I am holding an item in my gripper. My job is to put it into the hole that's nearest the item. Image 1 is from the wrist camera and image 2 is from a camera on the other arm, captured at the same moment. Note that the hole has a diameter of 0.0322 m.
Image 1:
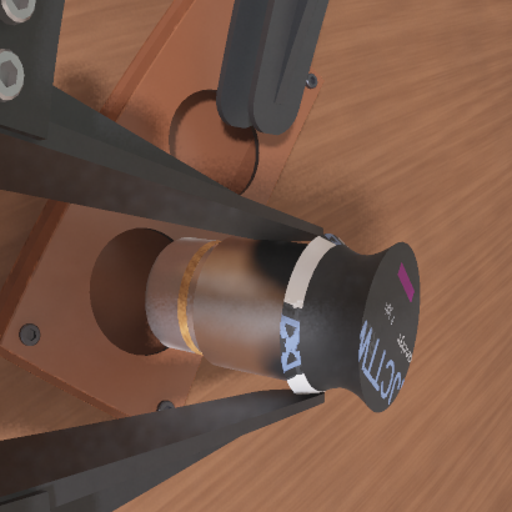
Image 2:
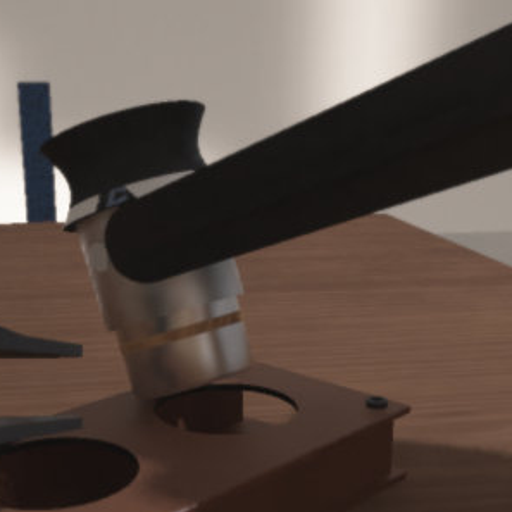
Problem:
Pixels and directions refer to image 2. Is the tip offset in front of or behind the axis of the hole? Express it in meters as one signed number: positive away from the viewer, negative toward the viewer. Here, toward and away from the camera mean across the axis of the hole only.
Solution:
0.0023
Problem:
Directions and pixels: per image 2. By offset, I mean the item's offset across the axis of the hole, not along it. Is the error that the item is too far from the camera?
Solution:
Yes
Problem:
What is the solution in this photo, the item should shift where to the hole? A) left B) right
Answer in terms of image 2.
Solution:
B
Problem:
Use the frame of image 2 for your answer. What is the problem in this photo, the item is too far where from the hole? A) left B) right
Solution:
A
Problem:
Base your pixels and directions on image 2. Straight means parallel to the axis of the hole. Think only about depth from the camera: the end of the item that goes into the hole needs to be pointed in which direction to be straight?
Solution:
Away from the camera
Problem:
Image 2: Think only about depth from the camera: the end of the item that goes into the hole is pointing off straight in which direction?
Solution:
Toward the camera
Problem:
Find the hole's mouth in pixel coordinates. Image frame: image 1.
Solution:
[145, 291]
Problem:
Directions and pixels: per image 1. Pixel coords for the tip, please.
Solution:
[178, 292]
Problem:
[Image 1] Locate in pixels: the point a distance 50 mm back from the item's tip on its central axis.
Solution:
[358, 322]
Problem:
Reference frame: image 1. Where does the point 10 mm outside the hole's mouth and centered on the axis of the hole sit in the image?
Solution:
[166, 290]
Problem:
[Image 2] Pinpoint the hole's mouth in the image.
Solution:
[225, 407]
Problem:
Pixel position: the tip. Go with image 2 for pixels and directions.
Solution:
[195, 382]
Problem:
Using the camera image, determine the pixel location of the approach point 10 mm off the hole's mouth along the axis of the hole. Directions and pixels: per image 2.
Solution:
[225, 364]
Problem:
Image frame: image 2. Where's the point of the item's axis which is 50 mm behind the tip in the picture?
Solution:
[133, 166]
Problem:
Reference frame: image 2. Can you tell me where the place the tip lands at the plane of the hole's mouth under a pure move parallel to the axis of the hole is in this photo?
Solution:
[196, 403]
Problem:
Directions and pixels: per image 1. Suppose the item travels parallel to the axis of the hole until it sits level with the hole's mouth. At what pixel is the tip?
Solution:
[168, 292]
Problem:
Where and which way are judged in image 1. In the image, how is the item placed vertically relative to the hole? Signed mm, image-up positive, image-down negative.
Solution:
-0.6 mm
